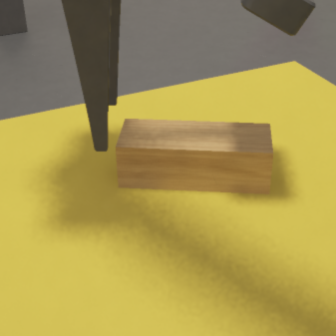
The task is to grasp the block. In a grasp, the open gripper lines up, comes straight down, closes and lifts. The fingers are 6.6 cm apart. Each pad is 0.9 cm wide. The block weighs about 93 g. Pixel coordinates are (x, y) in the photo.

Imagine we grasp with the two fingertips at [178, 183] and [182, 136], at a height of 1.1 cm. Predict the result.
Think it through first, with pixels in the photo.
Way in: clear.
The fingers overlap it by 2.3 cm from their tips.
Width at the pads: 4.2 cm
Once gripped, the pads press on it head-on.
Weight: about 93 g
Center of mass: [195, 155], 1.1 cm horizontally from the middle of where it's gripped
The pads can hold that.
Answer: It's held firmly, and lifts cleanly.
